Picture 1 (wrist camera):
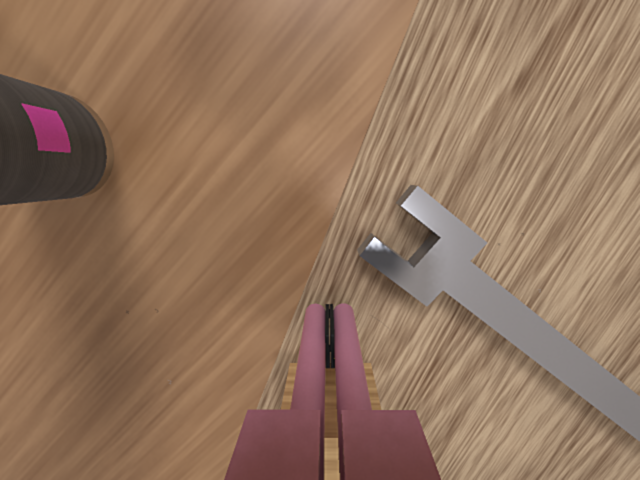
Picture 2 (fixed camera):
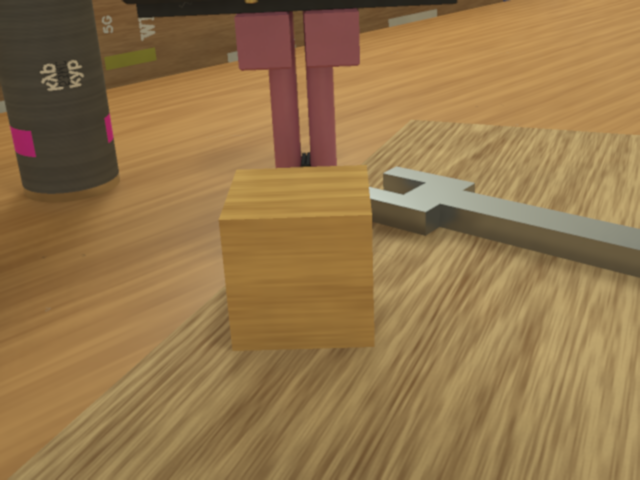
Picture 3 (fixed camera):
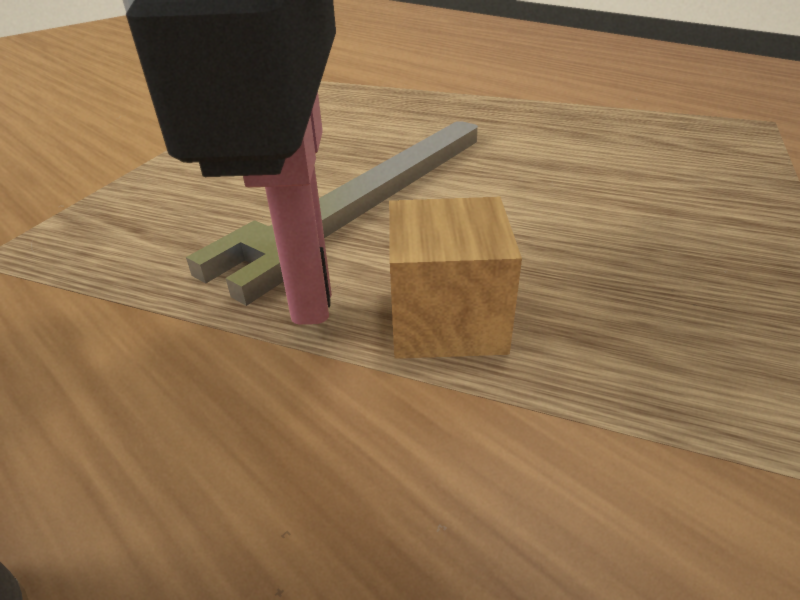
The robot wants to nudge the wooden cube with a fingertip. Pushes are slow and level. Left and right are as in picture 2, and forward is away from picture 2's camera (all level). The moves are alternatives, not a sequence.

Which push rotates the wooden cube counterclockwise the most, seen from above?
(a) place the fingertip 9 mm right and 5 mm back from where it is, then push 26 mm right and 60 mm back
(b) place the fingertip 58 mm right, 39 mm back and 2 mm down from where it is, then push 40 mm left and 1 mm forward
(b)

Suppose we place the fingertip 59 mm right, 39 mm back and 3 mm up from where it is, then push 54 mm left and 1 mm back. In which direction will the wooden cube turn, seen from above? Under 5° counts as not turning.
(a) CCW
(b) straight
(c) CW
a

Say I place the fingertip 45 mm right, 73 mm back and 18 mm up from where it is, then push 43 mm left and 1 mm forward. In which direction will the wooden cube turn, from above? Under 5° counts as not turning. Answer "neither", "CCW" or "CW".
CW

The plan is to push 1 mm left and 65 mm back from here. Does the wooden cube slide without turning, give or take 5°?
Yes.

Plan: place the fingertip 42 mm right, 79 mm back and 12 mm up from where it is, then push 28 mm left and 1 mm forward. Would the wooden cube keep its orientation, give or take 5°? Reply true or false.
false
